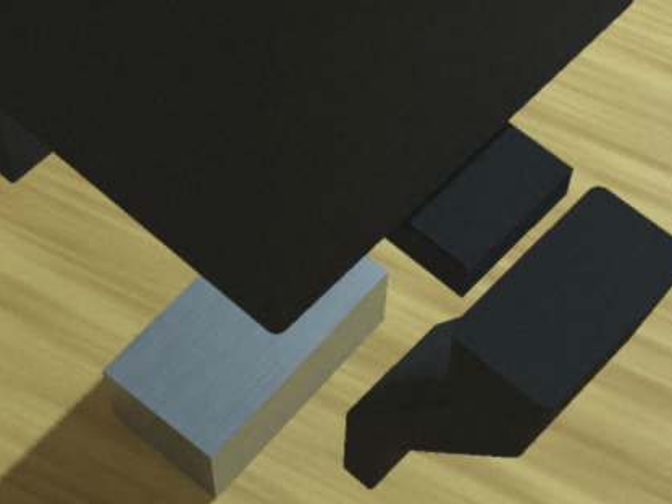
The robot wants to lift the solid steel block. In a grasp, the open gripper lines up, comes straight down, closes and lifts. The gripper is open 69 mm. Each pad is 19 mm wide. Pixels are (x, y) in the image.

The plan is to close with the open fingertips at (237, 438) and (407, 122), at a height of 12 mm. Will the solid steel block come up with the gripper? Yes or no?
No
